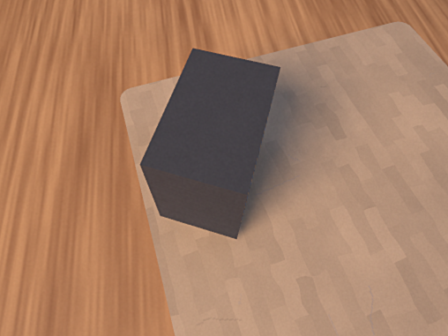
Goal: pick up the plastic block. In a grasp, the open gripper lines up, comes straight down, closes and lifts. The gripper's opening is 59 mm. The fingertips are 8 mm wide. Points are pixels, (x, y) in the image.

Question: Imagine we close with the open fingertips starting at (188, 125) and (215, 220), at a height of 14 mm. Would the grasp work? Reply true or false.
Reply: false
